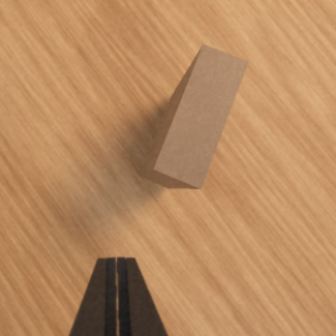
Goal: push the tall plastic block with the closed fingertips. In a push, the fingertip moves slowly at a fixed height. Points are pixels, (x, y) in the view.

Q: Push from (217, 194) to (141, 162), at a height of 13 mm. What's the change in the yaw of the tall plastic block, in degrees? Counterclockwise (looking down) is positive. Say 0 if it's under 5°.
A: -44
